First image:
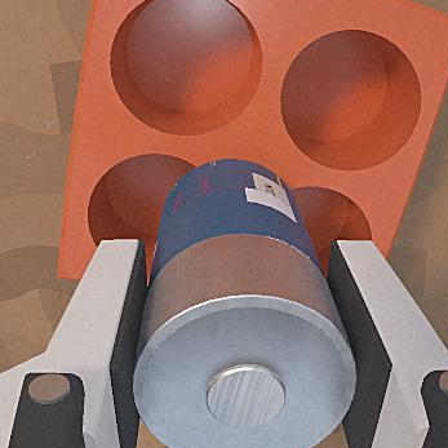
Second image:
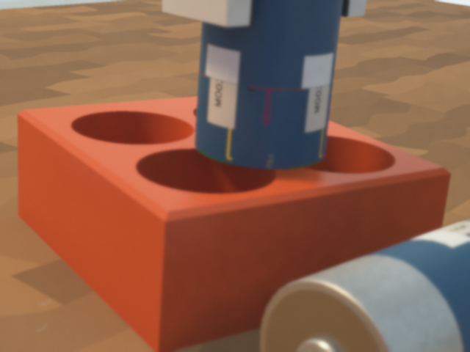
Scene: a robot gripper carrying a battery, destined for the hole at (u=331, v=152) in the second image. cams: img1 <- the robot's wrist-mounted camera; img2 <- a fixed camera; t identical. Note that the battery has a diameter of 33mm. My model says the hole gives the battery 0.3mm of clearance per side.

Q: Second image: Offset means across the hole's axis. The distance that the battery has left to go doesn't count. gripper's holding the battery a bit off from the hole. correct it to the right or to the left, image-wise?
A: to the right
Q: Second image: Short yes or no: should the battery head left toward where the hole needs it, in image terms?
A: No
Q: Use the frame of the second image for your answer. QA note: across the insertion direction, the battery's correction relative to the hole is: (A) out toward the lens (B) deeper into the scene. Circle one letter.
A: B
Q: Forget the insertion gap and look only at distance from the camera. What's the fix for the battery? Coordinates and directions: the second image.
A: Move it away from the camera.
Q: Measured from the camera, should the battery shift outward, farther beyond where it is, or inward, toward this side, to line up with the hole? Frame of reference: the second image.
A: Outward
